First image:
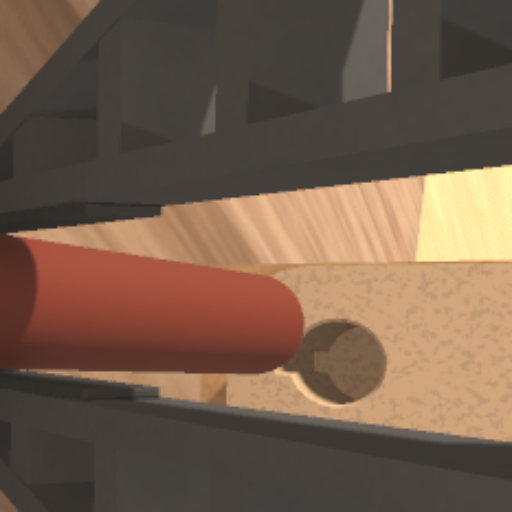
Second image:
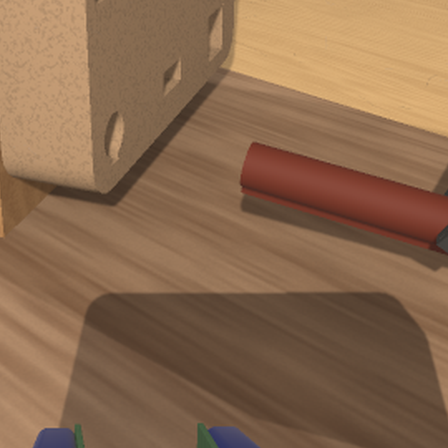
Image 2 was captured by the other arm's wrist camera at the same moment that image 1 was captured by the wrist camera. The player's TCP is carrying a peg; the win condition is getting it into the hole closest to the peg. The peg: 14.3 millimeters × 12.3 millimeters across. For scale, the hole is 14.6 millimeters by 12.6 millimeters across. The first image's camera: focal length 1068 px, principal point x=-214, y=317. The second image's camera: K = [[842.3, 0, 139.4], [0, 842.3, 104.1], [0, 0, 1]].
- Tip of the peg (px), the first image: x=253, y=324
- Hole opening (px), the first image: x=336, y=362
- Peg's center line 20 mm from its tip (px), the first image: x=170, y=317
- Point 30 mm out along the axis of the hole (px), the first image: x=277, y=361
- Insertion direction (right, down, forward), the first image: [0.65, 0.04, 0.76]
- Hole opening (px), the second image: x=114, y=135
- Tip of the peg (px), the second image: x=247, y=163
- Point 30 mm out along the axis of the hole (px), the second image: x=214, y=150
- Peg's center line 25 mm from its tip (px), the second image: x=341, y=191
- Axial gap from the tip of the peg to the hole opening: 4.0 cm
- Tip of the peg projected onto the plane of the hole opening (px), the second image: x=107, y=141
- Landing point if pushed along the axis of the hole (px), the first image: x=337, y=333
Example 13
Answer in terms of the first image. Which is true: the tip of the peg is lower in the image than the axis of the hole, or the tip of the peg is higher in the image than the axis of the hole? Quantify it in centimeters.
0.4 cm higher
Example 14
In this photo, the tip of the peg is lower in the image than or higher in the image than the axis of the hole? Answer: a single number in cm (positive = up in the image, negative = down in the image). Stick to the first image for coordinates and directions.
0.4
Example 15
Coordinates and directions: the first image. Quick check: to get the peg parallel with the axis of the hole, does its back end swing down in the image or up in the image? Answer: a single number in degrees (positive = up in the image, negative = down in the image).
-0.7
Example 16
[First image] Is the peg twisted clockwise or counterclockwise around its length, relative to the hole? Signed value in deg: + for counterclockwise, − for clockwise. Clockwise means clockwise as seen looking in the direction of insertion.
0.0
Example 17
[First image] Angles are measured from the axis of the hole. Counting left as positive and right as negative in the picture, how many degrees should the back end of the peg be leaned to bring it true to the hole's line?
-7.9°
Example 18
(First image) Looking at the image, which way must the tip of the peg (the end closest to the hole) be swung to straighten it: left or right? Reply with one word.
left
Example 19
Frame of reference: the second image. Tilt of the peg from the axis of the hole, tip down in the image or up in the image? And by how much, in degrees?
7.1° up
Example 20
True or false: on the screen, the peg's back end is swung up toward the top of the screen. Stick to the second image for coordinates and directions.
False
